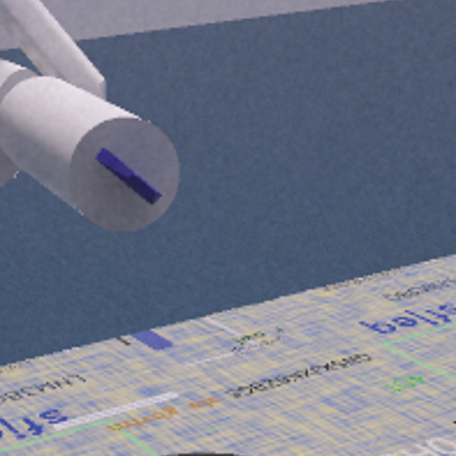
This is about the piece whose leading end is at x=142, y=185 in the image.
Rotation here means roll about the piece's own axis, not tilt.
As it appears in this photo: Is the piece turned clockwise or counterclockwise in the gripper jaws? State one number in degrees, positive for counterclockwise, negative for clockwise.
13

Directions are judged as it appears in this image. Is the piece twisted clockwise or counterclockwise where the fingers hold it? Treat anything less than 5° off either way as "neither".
counterclockwise

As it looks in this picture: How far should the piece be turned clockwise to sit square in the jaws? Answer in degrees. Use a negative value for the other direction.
13

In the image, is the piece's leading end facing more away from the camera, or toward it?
toward
